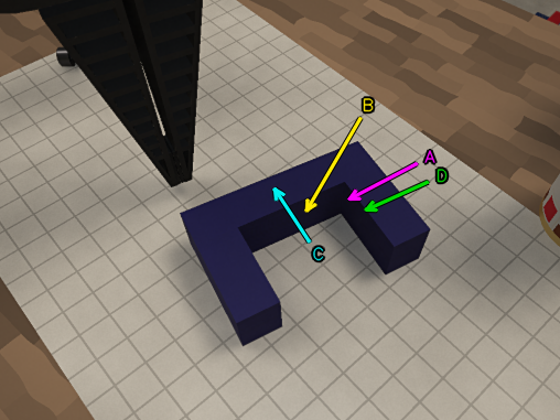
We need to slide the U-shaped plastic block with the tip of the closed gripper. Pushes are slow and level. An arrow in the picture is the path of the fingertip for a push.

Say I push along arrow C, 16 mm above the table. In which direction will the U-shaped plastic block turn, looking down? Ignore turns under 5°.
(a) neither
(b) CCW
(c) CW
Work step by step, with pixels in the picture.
The push goes from (309, 241) to (275, 189).
In the picture, it goes mostly up.
The center of mass is at (297, 226).
The push's line passes through the center of mass.
Pushing up, through the center of mass, slides it with almost no turn.
Answer: a
